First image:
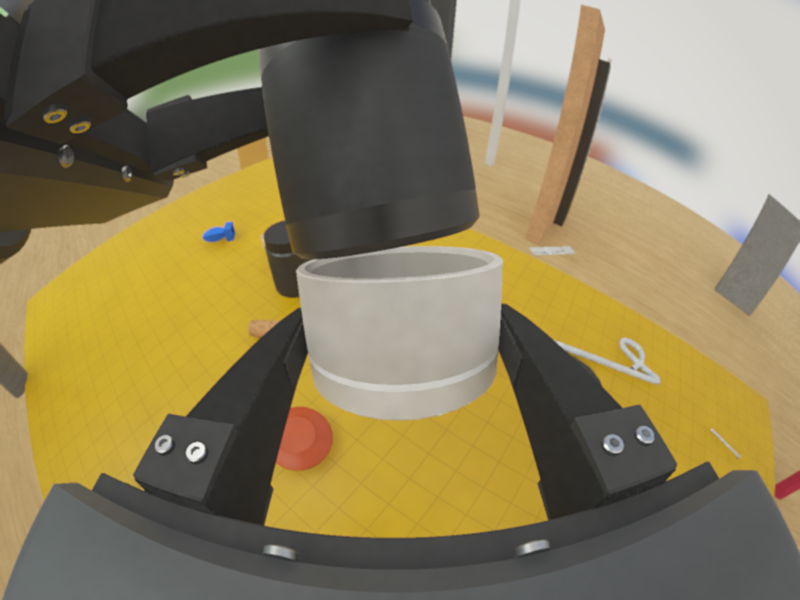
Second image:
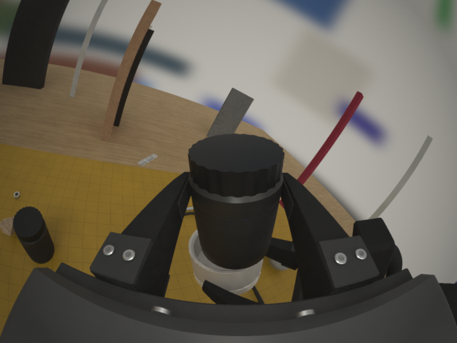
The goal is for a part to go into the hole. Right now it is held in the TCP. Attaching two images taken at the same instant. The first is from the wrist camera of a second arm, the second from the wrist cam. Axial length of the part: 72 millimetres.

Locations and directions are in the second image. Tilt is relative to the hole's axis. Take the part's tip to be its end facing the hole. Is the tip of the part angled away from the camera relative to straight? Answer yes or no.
yes

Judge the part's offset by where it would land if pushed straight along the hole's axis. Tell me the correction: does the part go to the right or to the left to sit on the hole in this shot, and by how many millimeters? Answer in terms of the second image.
To the left, 6.2 millimeters

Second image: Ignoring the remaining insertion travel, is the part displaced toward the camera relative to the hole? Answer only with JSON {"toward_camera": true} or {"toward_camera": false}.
{"toward_camera": true}

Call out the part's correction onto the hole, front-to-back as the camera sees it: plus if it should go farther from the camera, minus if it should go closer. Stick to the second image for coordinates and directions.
+5.8 mm

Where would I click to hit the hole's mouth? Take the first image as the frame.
(399, 258)

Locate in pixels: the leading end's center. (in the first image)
(386, 236)

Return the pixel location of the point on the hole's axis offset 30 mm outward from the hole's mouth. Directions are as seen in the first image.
(394, 157)

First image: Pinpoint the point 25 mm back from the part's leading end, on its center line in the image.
(369, 146)

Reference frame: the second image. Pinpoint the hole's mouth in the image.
(226, 242)

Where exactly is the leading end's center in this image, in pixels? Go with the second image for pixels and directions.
(235, 241)

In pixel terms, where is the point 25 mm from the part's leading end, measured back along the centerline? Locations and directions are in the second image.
(235, 217)

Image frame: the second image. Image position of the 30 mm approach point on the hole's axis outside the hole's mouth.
(226, 211)

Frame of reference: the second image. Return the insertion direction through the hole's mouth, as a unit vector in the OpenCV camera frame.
[0.00, 0.93, 0.38]

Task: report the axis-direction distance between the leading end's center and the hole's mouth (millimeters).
7.2

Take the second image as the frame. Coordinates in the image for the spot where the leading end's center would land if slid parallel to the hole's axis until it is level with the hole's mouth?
(234, 247)

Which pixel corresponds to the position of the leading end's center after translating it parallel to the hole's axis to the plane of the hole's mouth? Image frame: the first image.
(387, 263)
